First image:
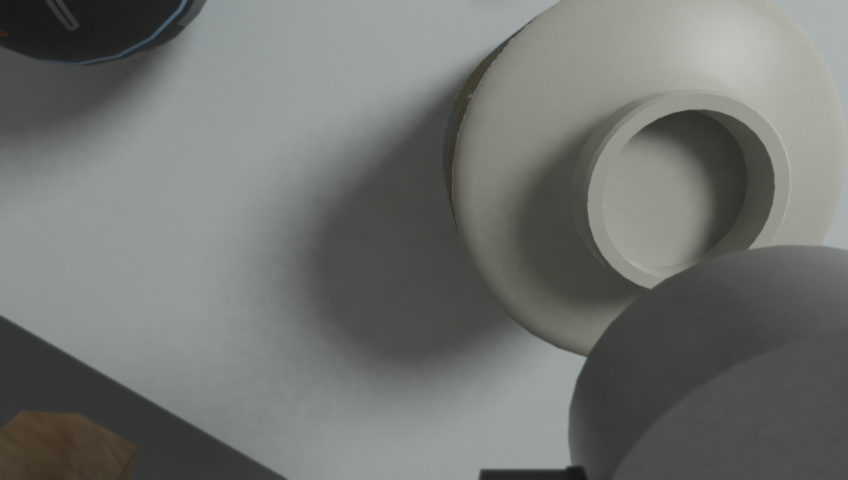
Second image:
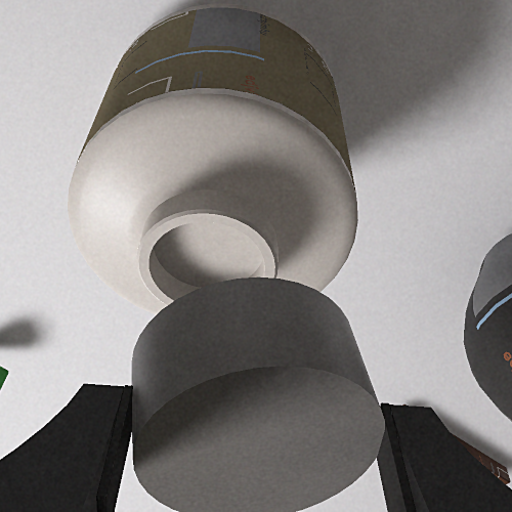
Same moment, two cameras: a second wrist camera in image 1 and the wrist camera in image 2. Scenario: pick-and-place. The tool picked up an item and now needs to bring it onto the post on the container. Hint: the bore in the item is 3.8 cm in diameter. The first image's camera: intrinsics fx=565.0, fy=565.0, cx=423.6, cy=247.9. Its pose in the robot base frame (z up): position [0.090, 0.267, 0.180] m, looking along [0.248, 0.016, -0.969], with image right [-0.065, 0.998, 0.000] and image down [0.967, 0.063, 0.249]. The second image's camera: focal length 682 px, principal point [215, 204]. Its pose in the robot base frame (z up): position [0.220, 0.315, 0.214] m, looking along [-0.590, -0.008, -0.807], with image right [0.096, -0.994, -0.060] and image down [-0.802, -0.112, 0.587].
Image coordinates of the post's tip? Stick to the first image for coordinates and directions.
[688, 197]

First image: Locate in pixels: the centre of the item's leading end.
[772, 436]

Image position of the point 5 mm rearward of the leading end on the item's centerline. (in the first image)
[793, 466]

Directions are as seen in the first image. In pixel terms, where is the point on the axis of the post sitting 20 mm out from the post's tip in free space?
[752, 220]

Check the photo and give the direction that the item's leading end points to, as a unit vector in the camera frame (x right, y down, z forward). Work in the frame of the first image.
[0.17, -0.25, 0.95]

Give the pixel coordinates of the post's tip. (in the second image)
[206, 268]

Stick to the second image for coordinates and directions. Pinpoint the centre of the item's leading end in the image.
[243, 359]

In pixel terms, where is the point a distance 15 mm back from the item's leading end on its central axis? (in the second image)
[255, 427]

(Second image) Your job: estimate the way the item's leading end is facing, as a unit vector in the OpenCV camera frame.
[-0.11, -0.58, 0.80]

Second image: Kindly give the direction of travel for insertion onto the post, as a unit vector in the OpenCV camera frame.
[0.06, -0.59, 0.81]

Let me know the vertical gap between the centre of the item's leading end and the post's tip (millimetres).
45.5 mm

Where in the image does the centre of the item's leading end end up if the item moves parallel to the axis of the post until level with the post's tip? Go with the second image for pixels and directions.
[248, 214]

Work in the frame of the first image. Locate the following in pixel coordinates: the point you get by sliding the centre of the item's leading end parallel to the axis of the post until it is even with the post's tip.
[623, 294]

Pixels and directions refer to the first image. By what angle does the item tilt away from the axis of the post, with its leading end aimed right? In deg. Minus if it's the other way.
10

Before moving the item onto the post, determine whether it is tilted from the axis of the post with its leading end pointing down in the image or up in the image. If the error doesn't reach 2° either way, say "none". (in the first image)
none

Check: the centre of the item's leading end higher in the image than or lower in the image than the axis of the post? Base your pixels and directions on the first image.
Lower

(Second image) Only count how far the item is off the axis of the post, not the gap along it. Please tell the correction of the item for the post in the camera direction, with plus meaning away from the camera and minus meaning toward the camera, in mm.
+18.1 mm

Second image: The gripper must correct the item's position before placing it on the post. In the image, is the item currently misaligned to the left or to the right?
To the right

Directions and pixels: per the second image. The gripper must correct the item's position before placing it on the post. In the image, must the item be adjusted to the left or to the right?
To the left
